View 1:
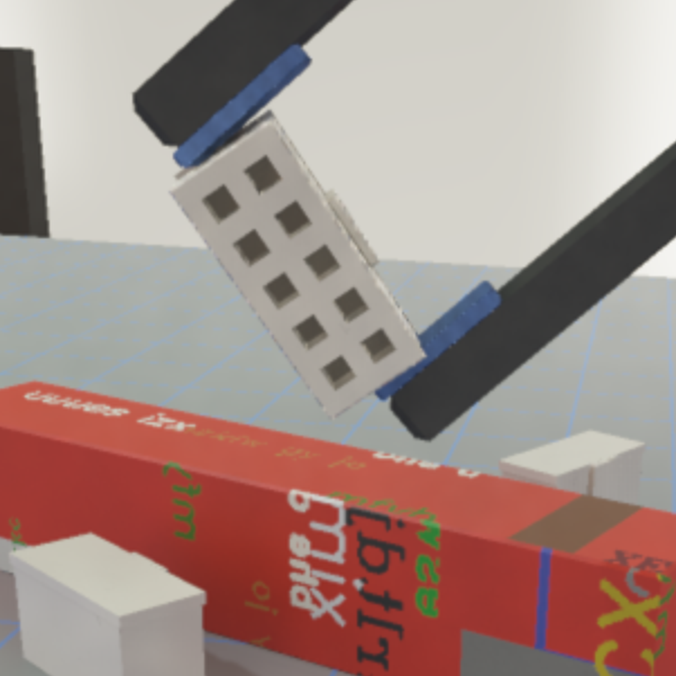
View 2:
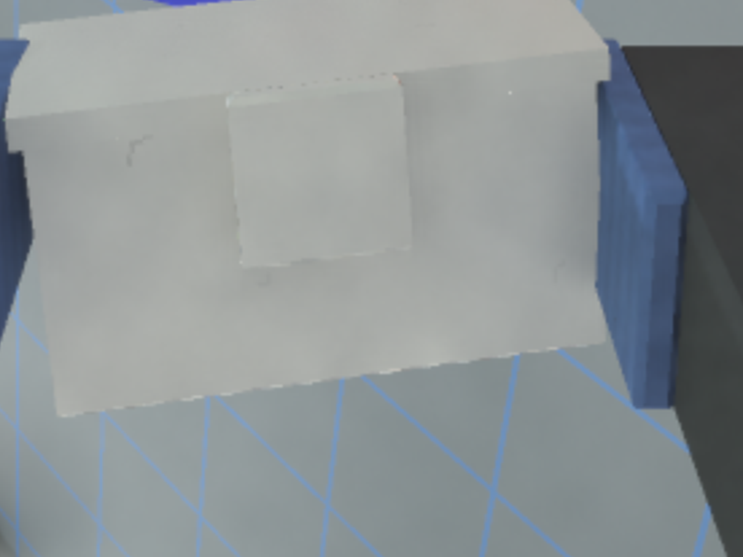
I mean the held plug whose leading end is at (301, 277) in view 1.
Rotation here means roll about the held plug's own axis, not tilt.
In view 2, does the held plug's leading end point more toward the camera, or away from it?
Away
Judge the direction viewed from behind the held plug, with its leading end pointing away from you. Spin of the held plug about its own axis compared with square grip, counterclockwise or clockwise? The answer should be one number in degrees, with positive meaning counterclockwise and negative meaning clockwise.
7
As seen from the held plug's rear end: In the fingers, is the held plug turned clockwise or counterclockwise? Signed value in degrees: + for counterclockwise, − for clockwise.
7
